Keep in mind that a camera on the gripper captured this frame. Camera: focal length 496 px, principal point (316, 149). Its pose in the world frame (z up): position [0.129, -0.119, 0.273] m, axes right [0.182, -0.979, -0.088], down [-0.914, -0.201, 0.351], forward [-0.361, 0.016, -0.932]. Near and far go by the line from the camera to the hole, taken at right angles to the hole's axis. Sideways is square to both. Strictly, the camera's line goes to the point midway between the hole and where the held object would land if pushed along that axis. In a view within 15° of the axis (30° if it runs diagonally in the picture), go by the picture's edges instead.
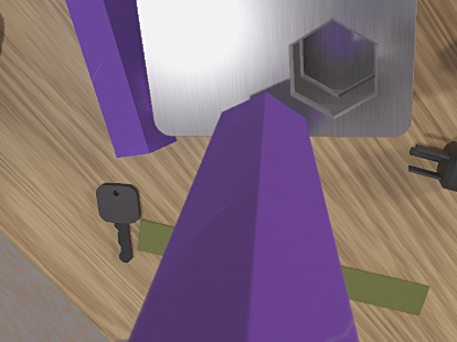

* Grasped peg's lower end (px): (262, 138)
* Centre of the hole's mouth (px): (333, 70)
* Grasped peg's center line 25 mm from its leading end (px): (260, 158)
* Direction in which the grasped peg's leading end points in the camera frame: [-0.08, -0.31, 0.95]
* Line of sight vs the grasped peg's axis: 16.9°
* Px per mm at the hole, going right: 2.4
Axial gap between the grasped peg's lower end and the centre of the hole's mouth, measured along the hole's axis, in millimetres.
Unclear when looking along the axis: probably 11 to 32 mm. A look from the side would settle it.
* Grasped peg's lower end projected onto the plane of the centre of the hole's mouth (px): (269, 125)
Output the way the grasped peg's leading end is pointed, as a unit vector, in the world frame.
[-0.07, 0.16, -0.98]
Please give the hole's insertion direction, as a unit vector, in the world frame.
[0.00, 0.00, -1.00]
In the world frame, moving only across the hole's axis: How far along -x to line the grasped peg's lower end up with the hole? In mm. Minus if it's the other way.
-28.9
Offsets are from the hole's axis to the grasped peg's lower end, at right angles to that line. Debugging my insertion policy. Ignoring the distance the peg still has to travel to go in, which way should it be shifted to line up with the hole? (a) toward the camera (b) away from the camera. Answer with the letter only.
a
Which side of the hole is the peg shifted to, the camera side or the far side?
The far side, 33.5 mm.
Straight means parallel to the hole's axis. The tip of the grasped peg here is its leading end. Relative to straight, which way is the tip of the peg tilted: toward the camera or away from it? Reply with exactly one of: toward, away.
away
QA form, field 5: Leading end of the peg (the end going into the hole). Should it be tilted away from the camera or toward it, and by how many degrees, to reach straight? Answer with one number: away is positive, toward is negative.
-6.3°
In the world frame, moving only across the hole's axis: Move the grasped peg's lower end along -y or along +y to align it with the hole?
-y
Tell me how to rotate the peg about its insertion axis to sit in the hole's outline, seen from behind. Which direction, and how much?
Counterclockwise, 7.4 degrees
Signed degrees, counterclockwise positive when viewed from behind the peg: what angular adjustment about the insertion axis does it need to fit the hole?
+7.4
